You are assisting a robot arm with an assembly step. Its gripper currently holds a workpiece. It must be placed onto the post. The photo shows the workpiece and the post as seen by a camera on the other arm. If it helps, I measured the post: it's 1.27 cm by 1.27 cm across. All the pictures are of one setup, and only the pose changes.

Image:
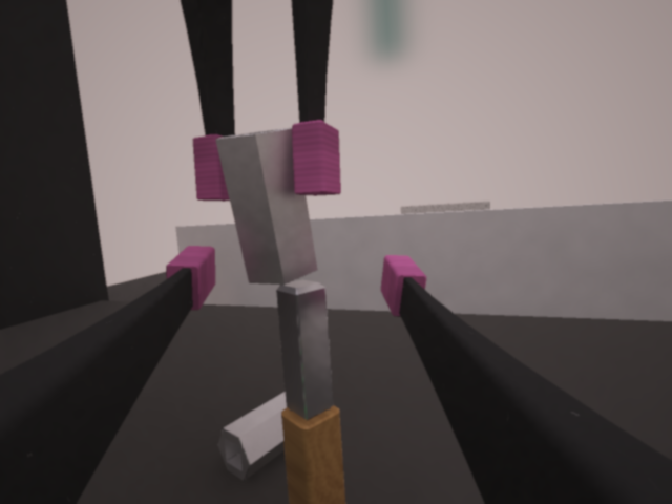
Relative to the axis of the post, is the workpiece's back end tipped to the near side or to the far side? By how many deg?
near side, 13°
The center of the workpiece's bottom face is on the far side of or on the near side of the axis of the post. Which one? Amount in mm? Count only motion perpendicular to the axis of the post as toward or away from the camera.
far side, 1.5 mm
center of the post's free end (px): [300, 283]

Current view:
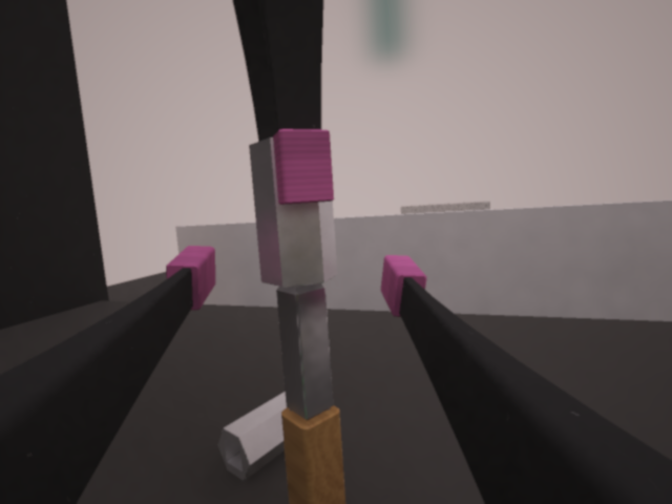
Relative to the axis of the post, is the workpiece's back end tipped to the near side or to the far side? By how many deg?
0°
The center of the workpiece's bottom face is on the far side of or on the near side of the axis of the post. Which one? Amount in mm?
far side, 0.1 mm
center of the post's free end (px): [300, 283]

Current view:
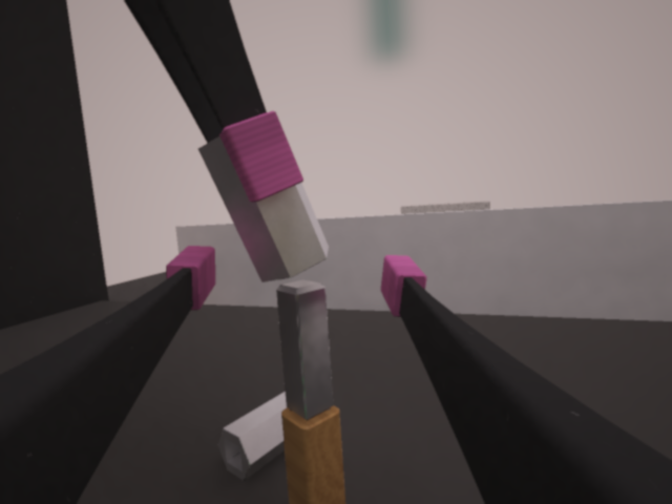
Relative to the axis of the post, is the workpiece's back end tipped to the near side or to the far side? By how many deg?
near side, 7°
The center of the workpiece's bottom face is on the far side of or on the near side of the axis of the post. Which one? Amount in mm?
near side, 1.4 mm
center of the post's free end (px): [300, 283]

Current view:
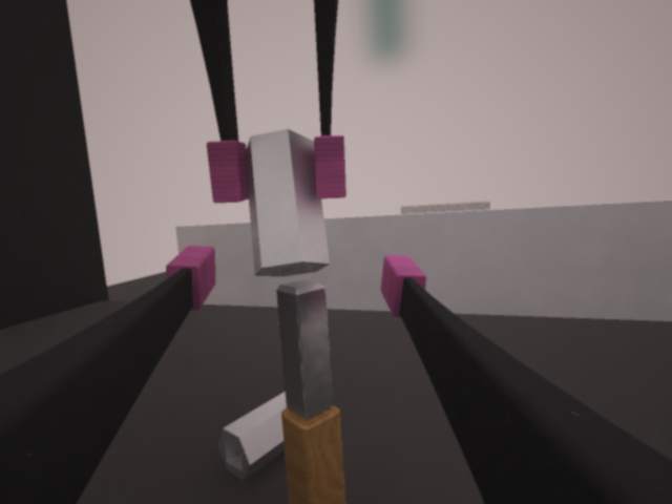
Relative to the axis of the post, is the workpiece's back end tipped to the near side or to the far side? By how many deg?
far side, 19°
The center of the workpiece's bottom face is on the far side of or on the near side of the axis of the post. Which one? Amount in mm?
near side, 1.2 mm
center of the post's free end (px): [300, 283]

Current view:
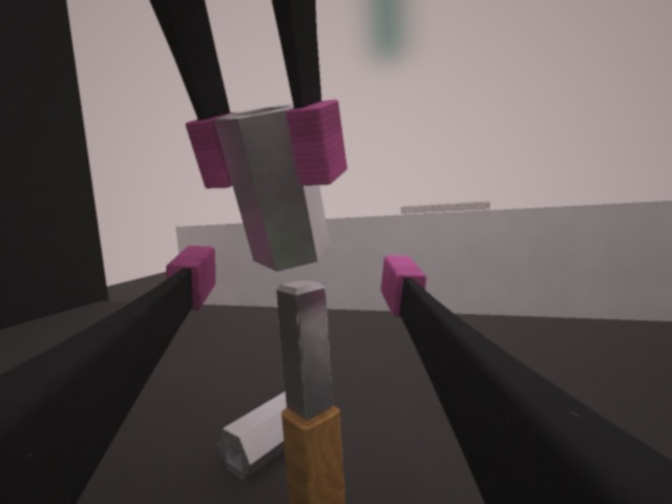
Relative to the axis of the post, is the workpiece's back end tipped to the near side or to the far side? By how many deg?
near side, 19°
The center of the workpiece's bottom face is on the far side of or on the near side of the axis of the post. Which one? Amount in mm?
near side, 1.2 mm
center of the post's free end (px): [300, 283]

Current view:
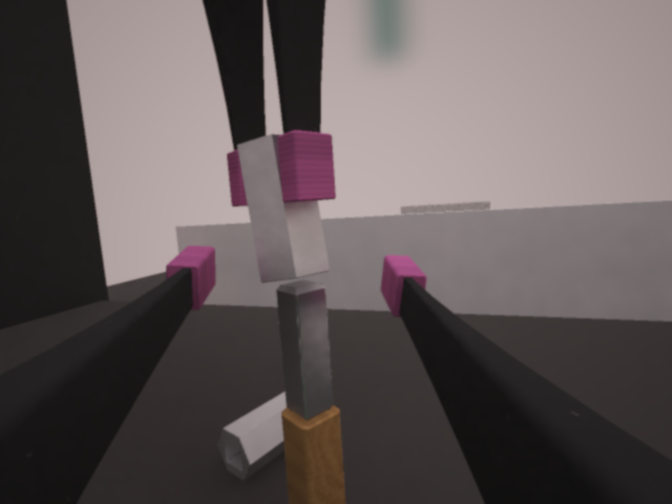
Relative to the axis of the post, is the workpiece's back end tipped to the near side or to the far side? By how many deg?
far side, 7°
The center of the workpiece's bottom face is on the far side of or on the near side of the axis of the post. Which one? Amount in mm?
far side, 1.1 mm
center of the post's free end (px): [300, 283]

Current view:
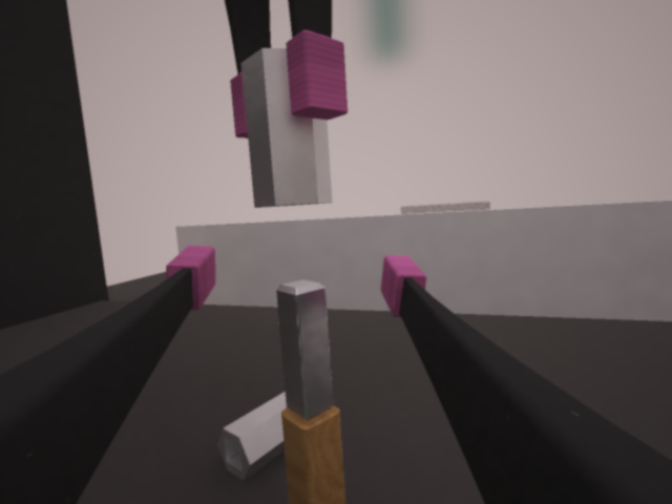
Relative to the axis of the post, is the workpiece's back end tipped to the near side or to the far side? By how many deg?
0°
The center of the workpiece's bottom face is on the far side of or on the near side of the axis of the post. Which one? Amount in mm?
0.0 mm
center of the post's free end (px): [300, 283]

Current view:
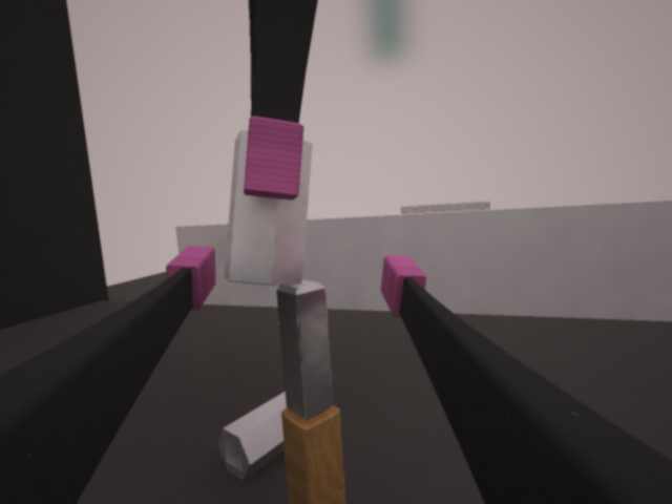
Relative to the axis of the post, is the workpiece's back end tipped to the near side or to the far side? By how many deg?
far side, 6°
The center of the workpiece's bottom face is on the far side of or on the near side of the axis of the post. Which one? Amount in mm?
near side, 4.7 mm
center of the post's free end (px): [300, 283]
